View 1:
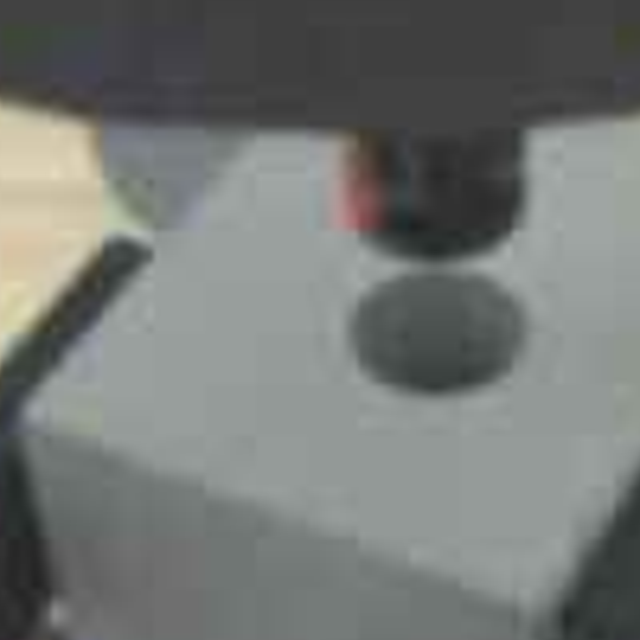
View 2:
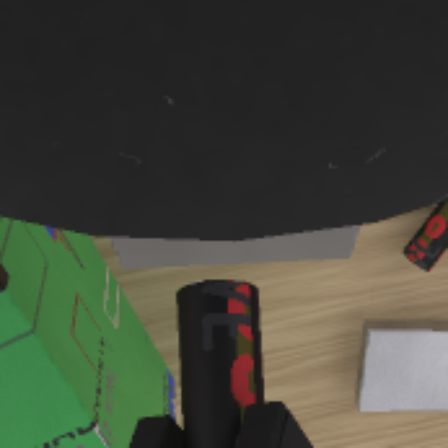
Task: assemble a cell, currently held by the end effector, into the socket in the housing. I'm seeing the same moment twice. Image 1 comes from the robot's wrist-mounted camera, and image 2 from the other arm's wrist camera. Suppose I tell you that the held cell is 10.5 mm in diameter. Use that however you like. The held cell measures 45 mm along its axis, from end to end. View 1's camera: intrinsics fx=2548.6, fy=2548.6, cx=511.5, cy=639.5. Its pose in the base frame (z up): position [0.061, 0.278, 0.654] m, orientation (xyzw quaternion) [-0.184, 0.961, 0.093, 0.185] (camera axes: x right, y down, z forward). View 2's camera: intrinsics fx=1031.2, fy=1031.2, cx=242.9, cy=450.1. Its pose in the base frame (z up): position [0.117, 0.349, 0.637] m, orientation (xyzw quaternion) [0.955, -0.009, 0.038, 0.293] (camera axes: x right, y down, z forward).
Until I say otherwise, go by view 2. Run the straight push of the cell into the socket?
Yes. It's lined up and straight, so slide it straight in.
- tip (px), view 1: (437, 208)
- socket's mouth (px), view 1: (438, 330)
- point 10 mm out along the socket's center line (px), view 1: (433, 207)
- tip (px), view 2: (217, 289)
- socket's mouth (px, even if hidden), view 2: (216, 212)
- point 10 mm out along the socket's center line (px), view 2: (219, 288)
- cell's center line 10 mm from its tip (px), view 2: (221, 366)
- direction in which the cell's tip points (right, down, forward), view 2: [-0.05, -0.99, 0.11]
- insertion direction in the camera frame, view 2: [-0.05, -0.99, 0.10]
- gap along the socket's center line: 10.1 mm
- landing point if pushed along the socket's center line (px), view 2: (213, 212)
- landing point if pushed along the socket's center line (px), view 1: (442, 333)
